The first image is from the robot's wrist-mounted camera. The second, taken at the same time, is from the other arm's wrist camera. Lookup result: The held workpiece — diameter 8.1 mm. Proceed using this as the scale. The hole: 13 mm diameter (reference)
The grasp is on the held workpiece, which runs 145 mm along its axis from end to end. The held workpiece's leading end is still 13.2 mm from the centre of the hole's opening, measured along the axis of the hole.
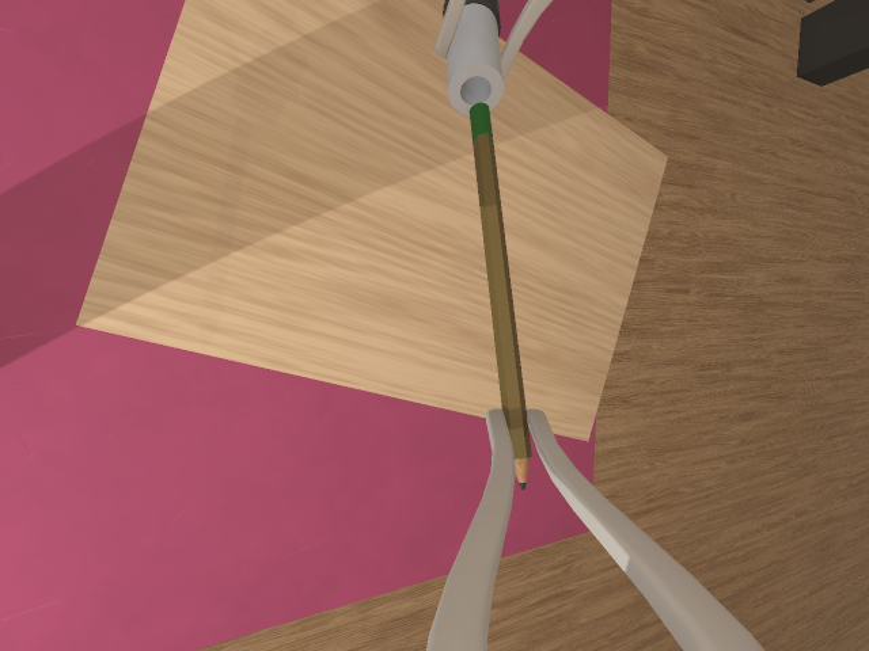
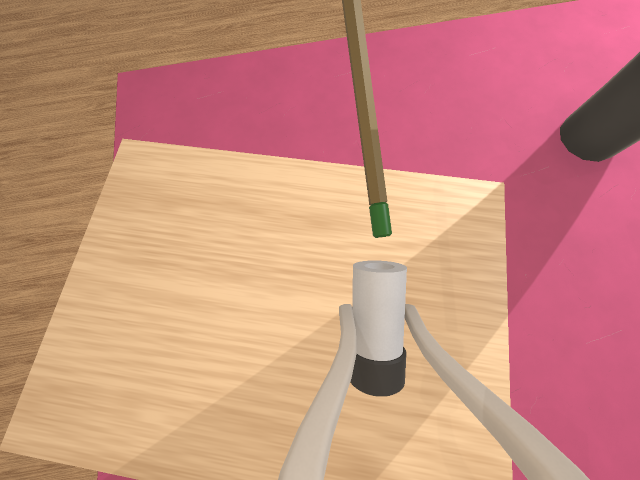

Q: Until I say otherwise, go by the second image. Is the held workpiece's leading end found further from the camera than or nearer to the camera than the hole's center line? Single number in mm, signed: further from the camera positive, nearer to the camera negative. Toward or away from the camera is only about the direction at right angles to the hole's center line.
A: -2
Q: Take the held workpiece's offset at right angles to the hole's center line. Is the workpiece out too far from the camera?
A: No
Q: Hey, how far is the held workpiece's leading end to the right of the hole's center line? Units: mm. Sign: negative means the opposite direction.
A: 1
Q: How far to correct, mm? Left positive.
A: 1 mm
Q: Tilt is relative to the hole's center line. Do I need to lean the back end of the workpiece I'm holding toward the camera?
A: Yes.
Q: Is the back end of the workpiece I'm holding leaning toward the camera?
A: No.
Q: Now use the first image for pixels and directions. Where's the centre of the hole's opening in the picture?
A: [475, 91]
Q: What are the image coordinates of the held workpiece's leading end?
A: [479, 108]
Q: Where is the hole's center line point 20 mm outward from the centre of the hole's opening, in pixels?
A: [477, 126]
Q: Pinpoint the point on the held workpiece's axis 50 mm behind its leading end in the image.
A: [492, 222]
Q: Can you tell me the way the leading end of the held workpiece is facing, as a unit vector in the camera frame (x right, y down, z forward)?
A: [-0.08, -0.98, 0.19]
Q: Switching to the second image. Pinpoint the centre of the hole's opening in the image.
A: [379, 266]
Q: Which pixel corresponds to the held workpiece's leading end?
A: [382, 237]
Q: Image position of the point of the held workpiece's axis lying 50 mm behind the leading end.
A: [367, 120]
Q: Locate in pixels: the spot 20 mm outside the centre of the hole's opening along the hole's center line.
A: [380, 220]
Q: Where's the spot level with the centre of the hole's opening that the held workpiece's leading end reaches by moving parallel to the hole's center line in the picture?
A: [381, 267]
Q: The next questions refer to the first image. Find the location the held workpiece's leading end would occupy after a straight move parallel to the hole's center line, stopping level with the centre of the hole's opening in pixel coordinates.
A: [477, 85]
